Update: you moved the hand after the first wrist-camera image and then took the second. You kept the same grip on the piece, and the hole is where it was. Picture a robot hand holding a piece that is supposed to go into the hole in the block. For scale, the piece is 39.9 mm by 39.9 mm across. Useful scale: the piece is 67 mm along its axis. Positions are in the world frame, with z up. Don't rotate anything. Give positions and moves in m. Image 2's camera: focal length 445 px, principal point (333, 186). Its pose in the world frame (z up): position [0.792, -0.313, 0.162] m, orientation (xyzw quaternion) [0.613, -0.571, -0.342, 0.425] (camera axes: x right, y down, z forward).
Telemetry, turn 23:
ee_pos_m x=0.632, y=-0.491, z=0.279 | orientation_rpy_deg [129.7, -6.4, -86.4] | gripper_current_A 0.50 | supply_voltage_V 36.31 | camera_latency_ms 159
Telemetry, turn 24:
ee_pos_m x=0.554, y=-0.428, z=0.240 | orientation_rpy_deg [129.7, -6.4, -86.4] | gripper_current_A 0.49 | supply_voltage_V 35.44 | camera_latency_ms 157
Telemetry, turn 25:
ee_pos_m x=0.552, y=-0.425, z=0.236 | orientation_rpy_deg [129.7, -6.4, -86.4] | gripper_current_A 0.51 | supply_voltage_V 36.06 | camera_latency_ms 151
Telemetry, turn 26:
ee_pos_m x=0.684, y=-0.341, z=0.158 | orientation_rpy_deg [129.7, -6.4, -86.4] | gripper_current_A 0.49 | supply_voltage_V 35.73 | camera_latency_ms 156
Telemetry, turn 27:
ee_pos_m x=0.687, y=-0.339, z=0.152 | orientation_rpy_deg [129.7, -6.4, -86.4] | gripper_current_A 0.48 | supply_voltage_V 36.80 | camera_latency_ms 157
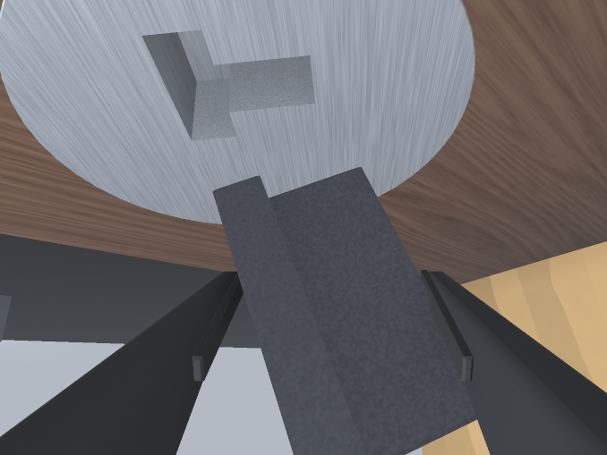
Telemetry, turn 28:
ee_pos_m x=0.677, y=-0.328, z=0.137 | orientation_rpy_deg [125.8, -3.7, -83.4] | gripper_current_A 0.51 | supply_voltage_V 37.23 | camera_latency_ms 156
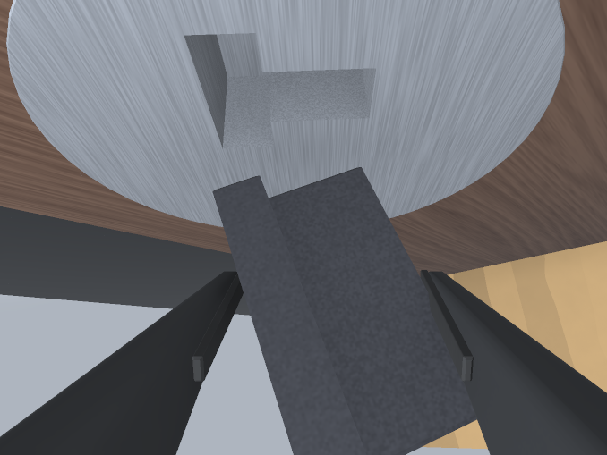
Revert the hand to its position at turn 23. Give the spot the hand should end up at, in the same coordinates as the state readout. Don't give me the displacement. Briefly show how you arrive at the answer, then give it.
Now at x=0.677, y=-0.328, z=0.137
Move by x=-0.045, y=-0.163, z=0.142
x: 0.677 - 0.045 = 0.632
y: -0.328 - 0.163 = -0.491
z: 0.137 + 0.142 = 0.279
=> x=0.632, y=-0.491, z=0.279
